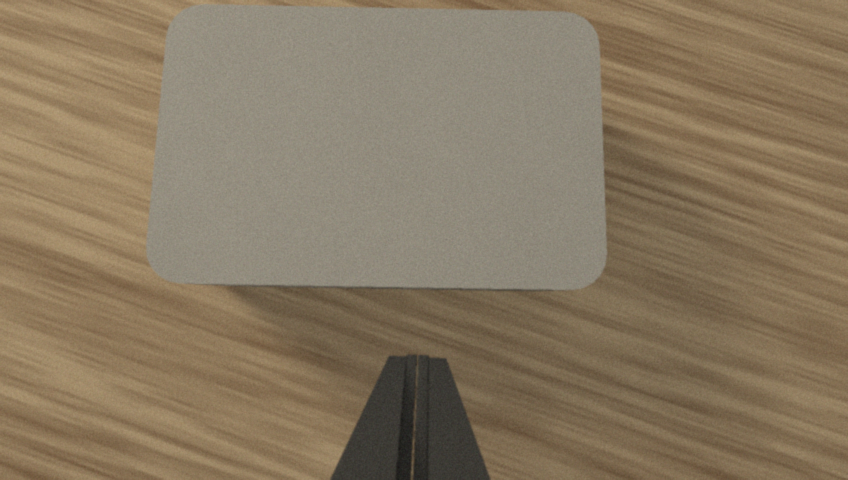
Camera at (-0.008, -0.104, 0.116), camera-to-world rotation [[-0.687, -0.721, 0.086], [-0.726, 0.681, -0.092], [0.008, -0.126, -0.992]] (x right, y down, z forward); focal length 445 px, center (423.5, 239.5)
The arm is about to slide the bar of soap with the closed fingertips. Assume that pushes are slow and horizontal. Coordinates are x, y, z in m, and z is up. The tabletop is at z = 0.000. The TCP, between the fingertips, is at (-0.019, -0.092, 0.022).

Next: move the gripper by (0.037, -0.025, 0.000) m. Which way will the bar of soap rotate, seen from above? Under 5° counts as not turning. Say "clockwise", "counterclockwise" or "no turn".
no turn
